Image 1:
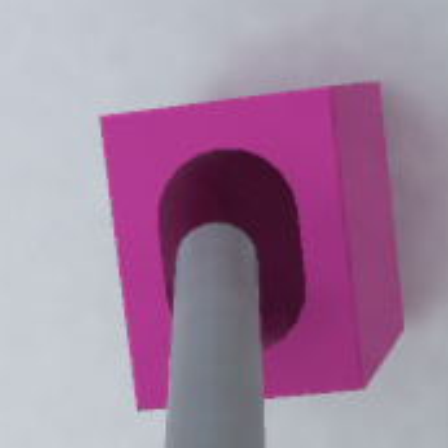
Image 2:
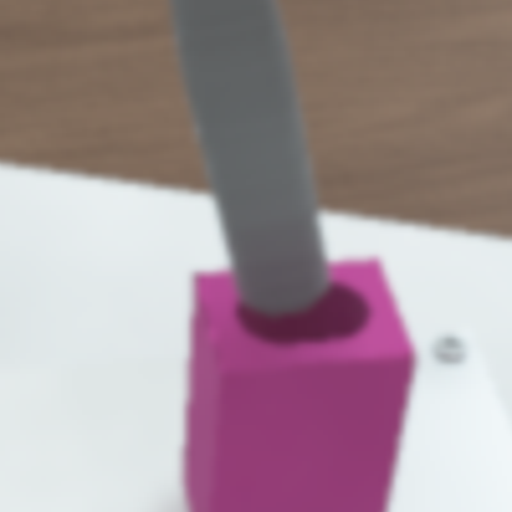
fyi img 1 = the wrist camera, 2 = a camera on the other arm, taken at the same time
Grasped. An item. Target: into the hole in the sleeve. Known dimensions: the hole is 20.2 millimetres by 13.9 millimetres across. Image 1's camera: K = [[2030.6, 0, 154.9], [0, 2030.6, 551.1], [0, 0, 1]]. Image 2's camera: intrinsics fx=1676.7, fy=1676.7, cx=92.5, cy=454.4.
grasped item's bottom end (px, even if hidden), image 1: [217, 279]
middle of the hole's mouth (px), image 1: [231, 253]
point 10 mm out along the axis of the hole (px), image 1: [213, 263]
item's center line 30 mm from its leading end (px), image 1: [216, 398]
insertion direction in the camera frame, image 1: [0.20, -0.23, 0.95]
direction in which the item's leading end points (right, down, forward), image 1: [0.03, -0.45, 0.89]
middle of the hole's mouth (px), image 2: [303, 311]
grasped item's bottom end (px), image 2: [286, 300]
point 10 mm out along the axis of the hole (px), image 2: [309, 259]
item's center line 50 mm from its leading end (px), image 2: [233, 52]
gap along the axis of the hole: 1.2 mm
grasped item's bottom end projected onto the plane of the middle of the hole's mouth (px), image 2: [286, 306]
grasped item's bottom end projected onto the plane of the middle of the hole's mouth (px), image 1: [219, 278]

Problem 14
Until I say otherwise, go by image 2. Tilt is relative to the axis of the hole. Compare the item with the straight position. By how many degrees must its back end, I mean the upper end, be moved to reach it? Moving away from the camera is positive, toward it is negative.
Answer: +12°

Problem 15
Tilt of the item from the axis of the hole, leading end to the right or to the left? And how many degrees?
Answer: right, 12°

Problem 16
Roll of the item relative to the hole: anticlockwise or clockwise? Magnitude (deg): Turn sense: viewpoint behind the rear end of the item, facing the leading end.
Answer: clockwise, 7°

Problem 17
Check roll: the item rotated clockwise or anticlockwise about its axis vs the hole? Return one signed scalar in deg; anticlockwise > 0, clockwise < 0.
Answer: -7
